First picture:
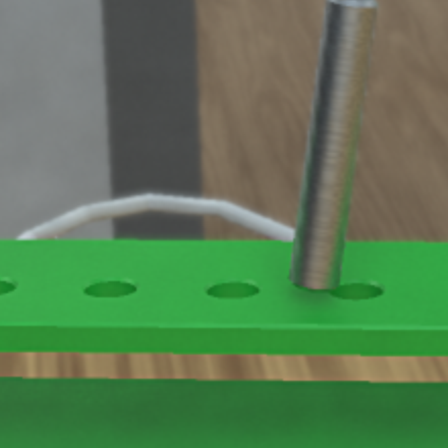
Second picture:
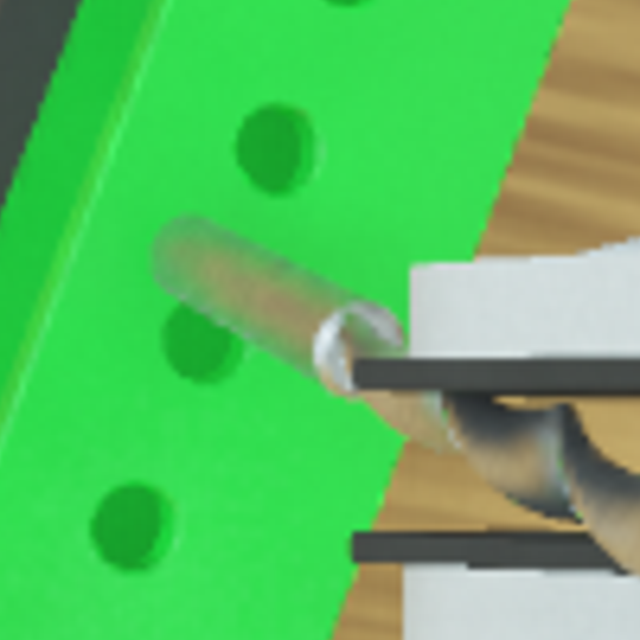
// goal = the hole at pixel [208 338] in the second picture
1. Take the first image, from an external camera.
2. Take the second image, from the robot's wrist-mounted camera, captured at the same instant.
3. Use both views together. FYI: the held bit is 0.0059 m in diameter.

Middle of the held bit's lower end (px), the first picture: (313, 285)
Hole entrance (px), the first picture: (356, 289)
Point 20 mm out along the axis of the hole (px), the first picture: (354, 123)
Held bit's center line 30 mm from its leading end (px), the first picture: (348, 28)
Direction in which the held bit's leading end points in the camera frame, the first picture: [-0.13, 0.94, 0.32]
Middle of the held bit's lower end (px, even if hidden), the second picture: (186, 254)
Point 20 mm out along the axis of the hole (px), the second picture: (311, 354)
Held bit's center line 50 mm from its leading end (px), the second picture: (477, 416)
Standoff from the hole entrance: 2 mm
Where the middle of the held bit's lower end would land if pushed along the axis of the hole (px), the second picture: (177, 254)
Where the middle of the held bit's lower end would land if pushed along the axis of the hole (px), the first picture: (313, 302)

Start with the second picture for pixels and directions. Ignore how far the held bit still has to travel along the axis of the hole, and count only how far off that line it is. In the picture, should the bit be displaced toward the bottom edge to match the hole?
Yes

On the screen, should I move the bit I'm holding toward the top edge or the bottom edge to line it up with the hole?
bottom

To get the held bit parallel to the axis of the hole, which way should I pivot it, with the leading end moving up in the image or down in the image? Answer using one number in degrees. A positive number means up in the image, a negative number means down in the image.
-9

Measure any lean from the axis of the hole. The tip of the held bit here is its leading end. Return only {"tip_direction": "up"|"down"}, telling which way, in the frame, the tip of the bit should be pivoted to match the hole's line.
{"tip_direction": "down"}

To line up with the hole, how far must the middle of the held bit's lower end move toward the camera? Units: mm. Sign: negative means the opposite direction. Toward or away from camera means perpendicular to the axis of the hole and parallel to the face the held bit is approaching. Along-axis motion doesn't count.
-3
